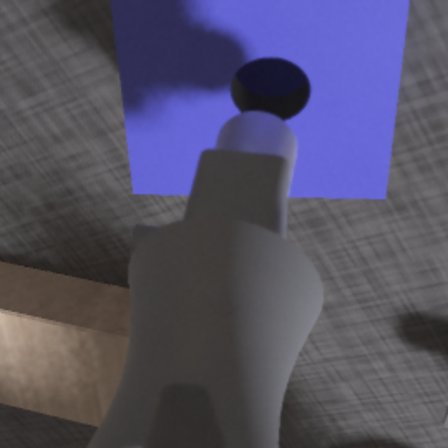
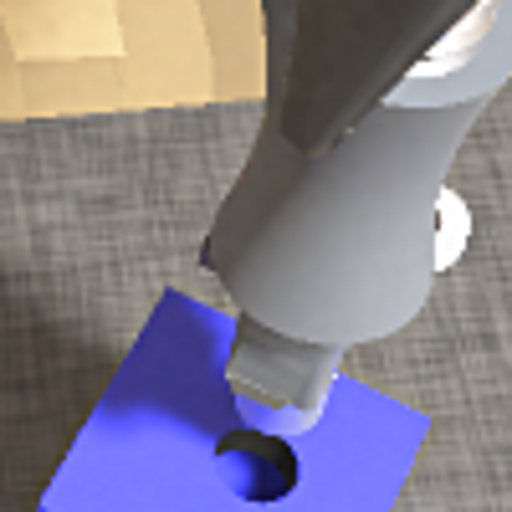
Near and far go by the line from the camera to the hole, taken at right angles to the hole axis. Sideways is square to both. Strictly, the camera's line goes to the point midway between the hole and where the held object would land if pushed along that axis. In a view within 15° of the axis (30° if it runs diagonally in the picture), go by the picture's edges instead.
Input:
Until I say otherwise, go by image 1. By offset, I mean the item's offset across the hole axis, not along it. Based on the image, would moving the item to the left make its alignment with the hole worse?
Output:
Yes

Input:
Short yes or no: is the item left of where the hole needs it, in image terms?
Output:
Yes

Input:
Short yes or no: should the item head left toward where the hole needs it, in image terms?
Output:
No

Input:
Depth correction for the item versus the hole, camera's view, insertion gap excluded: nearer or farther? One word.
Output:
farther

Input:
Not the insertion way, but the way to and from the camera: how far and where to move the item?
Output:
1.1 mm farther from the camera

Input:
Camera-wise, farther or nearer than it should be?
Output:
Nearer

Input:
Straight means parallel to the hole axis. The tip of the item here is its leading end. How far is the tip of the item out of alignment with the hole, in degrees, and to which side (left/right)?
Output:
6 degrees, right

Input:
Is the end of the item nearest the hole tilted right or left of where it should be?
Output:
right
